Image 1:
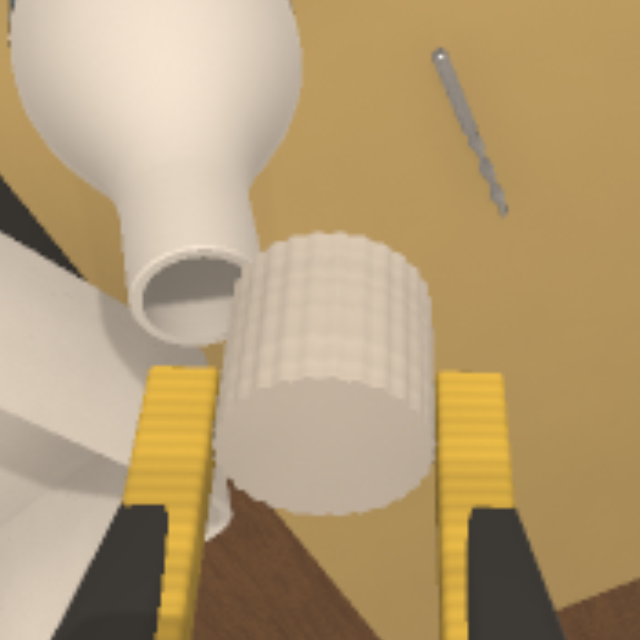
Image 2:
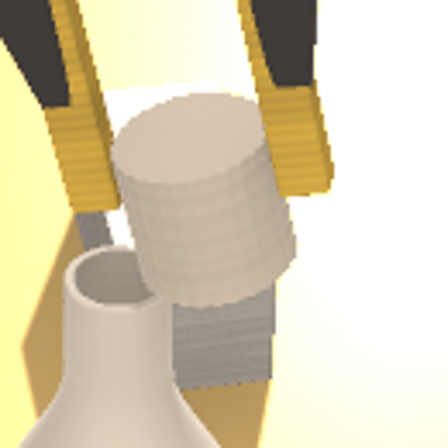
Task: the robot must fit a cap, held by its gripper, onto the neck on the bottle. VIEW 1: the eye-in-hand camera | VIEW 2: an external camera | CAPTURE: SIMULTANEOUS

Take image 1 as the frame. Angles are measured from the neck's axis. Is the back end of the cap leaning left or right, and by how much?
Left, 13°
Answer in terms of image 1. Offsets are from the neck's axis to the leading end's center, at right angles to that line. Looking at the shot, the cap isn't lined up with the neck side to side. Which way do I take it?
Left
